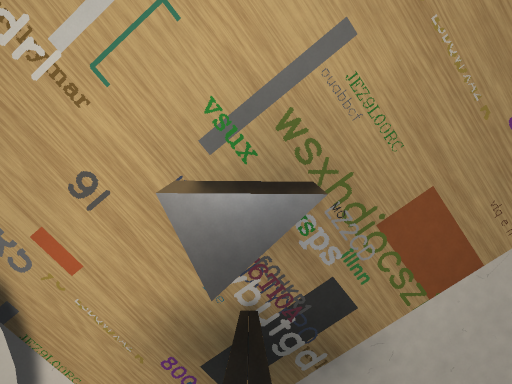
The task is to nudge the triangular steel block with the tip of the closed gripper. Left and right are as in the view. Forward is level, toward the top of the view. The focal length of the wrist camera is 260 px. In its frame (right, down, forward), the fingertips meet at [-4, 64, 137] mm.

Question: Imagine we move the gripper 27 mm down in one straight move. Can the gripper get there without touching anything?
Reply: No.

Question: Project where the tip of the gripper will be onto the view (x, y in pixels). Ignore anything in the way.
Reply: [249, 284]

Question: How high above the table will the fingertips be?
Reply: -11 mm
